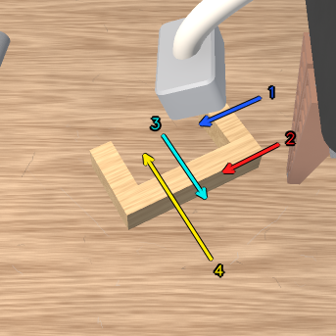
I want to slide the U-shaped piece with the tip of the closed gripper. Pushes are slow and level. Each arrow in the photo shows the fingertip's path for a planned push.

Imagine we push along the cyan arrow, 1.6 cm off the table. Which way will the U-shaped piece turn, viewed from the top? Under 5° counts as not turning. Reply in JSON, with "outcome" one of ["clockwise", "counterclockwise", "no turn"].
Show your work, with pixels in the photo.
The push goes from [163, 135] to [205, 197].
In the photo, it goes mostly down.
The center of mass is at [181, 167].
The push's line passes through the center of mass.
Pushing down, through the center of mass, slides it with almost no turn.
Answer: {"outcome": "no turn"}
